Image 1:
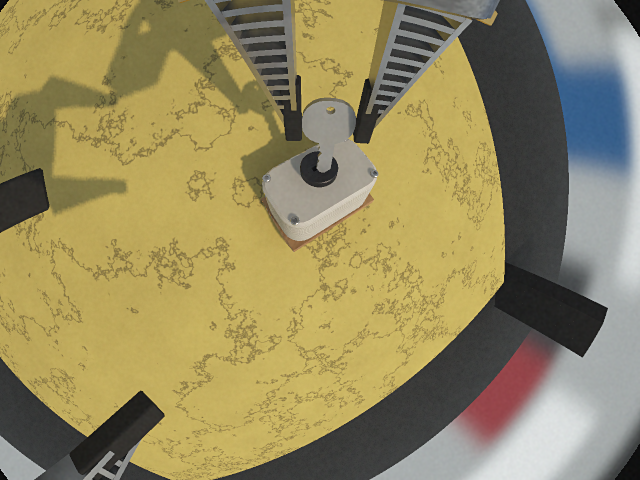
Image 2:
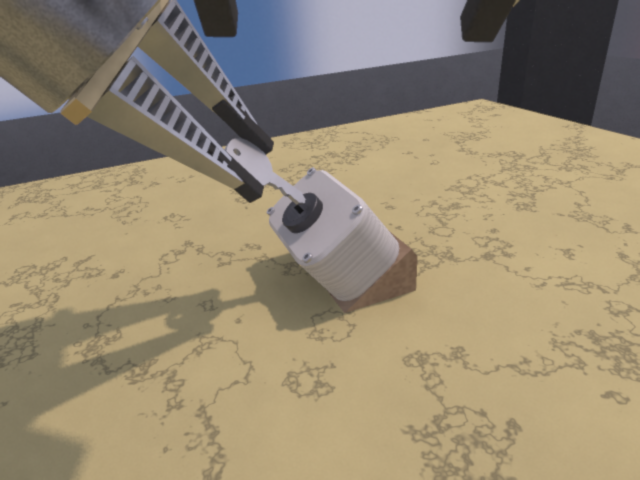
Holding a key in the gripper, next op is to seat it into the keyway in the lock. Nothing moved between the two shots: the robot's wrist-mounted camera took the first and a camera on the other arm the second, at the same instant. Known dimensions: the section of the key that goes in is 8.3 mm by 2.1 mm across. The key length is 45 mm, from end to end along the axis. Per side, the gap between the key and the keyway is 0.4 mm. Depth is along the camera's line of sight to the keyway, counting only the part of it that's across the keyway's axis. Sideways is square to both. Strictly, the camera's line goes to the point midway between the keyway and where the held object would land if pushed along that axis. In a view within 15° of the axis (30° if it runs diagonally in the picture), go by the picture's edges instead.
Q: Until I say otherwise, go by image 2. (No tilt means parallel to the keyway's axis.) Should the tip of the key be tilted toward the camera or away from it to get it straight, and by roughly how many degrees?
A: Away from the camera, 9°
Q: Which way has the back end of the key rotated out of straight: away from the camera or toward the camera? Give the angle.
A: Away from the camera, 9°
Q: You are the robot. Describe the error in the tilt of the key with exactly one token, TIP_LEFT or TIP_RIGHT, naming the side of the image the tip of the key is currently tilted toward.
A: TIP_RIGHT
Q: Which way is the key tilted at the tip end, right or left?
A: Right
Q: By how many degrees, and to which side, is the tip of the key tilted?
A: 10° to the right
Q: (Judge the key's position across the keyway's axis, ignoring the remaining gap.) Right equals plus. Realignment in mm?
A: -4 mm
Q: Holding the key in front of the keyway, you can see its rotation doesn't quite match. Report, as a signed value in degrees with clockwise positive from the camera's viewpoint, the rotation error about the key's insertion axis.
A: +34 degrees
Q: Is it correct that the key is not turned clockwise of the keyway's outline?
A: No
